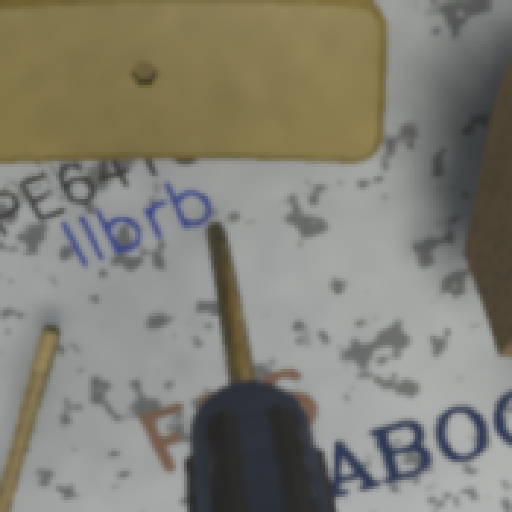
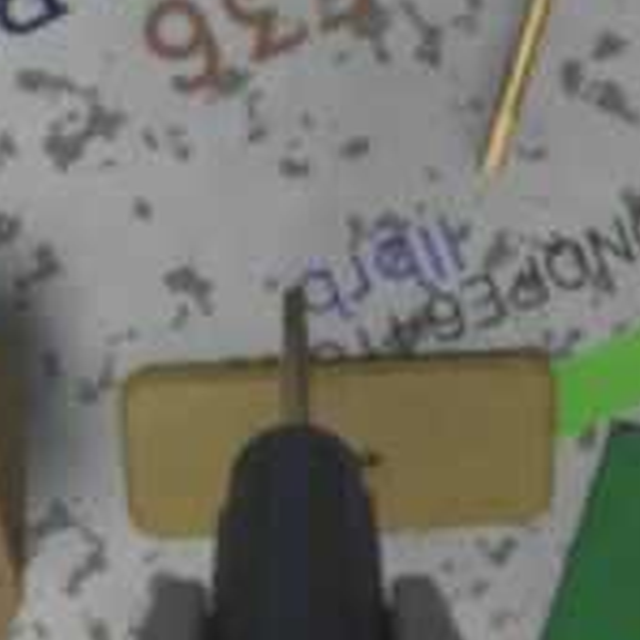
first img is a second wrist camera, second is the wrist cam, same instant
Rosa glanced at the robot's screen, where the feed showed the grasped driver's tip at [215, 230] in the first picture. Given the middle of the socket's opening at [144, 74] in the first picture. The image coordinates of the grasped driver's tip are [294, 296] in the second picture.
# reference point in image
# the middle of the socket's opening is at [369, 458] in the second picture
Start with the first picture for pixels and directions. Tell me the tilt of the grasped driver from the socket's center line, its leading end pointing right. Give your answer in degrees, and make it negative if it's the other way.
-1
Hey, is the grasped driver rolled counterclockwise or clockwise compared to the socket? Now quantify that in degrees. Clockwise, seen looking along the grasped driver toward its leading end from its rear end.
Unclear from this view: probably between 8 degrees clockwise and 24 degrees counterclockwise. I'd look again from closer, or from another side.
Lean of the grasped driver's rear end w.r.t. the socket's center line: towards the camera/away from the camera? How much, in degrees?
1 degree towards
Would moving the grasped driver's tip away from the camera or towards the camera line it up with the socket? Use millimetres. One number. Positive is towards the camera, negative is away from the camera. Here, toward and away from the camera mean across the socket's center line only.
31.8
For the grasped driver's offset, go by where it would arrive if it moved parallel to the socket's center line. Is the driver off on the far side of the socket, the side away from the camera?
Yes
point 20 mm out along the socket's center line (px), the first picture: [145, 103]
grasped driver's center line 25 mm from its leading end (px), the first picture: [225, 282]
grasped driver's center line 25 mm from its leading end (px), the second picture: [295, 345]
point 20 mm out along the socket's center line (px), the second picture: [377, 505]
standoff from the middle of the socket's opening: 1.1 mm
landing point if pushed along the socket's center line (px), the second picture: [294, 294]
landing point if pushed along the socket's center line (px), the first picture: [215, 228]
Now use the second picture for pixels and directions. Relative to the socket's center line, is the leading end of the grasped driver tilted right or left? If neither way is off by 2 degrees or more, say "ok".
ok
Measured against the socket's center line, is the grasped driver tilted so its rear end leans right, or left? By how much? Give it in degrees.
1 degree left
